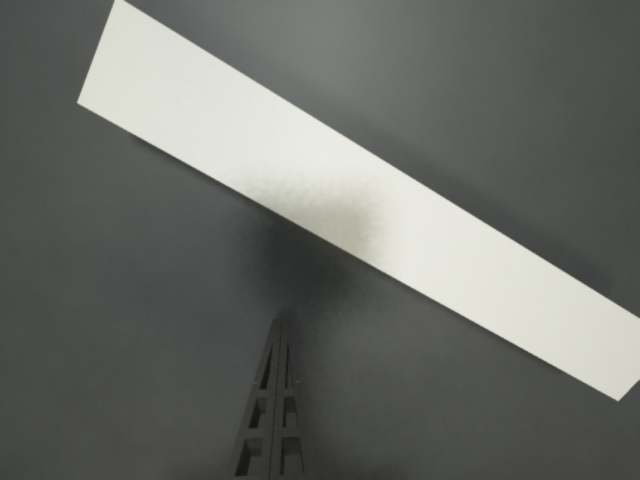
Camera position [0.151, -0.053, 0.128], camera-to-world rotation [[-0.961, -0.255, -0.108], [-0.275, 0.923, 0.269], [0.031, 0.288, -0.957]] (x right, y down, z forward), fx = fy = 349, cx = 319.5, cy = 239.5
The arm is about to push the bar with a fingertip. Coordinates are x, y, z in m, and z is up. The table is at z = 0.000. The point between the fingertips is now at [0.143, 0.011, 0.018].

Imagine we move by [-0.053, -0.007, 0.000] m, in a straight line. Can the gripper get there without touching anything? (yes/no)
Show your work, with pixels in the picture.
Path of the gripper's tip: [282, 322] to [427, 339]
Height above the table: 0.018 m to 0.018 m
Nothing is in the way.
Answer: yes

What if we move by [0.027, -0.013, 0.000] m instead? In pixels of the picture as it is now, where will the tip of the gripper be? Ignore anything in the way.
[214, 271]

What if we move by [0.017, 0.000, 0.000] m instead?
[233, 311]

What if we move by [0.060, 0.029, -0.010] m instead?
[112, 338]

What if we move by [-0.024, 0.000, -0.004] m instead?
[346, 331]
